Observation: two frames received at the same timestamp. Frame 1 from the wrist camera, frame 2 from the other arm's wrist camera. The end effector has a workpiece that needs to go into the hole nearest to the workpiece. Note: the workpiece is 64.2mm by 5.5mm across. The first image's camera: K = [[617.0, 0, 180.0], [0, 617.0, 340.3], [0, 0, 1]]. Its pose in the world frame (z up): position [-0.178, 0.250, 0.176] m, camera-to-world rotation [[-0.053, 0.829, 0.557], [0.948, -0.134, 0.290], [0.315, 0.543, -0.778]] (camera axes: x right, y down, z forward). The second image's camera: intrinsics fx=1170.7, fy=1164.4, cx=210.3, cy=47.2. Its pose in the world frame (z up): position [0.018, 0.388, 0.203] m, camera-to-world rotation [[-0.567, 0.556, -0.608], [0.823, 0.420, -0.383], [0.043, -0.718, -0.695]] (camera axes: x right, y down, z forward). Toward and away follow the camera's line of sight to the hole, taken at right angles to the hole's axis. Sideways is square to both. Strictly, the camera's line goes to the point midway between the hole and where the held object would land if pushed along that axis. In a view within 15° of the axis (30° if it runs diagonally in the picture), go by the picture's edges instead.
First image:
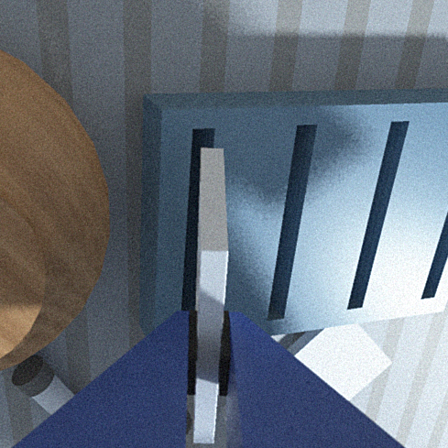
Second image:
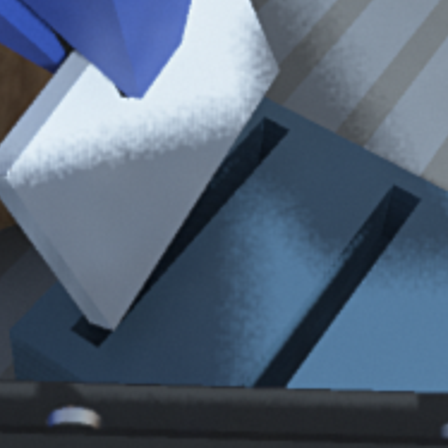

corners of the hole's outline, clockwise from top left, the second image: [264, 116], [290, 130], [98, 348], [69, 329]
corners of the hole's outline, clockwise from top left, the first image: [192, 128], [215, 128], [198, 330], [179, 333]
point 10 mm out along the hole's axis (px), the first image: [207, 254]
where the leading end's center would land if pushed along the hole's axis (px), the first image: [195, 238]
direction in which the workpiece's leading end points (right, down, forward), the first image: [0.03, -0.70, 0.71]
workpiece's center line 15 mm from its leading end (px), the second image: [163, 137]
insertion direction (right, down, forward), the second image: [-0.04, 0.72, 0.70]
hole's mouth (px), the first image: [195, 240]
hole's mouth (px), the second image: [188, 221]
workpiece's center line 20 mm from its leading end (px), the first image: [207, 298]
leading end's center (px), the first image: [207, 253]

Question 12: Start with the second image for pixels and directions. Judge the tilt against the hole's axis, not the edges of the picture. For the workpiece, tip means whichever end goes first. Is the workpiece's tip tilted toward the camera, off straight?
Yes.

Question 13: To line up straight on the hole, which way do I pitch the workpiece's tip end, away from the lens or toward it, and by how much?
Away from the lens, 1.5°

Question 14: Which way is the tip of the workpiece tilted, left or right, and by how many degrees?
Right, 21.9 degrees

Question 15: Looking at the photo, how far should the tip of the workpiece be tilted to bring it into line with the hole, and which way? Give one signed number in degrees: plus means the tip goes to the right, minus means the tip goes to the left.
-21.9°
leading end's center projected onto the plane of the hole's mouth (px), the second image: [190, 220]
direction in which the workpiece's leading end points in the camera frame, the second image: [0.33, 0.70, 0.63]
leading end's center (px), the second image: [191, 188]
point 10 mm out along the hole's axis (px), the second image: [190, 189]
